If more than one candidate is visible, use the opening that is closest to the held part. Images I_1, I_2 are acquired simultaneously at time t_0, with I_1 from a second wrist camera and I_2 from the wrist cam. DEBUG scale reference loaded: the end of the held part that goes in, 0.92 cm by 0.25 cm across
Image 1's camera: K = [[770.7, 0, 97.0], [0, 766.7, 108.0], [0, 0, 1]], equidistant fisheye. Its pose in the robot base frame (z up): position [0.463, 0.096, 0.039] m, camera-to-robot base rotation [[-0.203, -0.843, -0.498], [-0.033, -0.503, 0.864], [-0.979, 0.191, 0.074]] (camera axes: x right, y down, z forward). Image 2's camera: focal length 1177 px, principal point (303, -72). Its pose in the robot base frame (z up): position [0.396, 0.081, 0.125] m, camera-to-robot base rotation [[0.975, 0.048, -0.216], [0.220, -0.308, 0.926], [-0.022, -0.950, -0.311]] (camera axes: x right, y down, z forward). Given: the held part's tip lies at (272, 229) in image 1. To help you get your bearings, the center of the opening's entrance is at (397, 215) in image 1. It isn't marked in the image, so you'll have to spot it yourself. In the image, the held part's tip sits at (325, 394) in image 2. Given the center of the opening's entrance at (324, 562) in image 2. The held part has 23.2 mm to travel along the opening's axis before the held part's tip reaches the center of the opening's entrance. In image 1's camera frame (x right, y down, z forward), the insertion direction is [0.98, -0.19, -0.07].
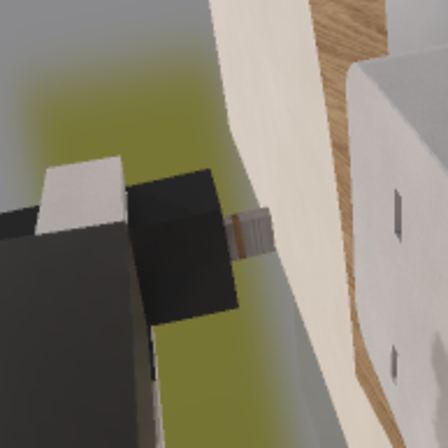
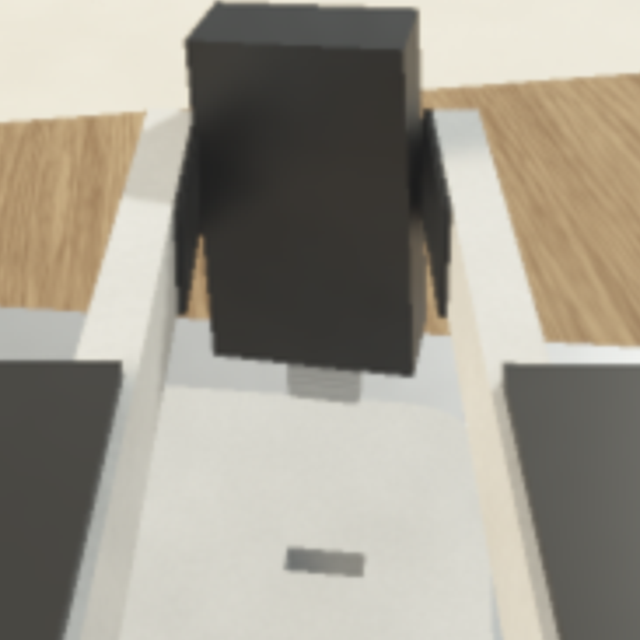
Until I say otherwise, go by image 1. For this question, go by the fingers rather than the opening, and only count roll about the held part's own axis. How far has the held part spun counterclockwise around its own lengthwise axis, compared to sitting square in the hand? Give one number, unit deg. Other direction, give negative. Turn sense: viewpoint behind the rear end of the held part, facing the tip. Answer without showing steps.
-13
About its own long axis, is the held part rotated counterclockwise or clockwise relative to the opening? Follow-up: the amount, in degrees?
clockwise, 6 deg
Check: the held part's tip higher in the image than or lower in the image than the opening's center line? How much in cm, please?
higher, 0.24 cm
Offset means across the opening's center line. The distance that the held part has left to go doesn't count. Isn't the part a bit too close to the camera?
No
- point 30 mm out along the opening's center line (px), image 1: (239, 249)
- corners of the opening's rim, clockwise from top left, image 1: (394, 186), (401, 197), (401, 243), (394, 232)
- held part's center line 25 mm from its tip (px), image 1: (140, 258)
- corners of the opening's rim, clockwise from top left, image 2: (287, 546), (365, 553), (363, 577), (283, 570)
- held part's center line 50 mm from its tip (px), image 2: (304, 34)
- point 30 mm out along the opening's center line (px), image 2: (320, 371)
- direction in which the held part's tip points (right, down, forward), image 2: [0.05, 0.95, 0.31]
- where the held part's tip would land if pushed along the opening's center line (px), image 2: (328, 537)
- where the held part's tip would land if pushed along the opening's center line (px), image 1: (390, 203)
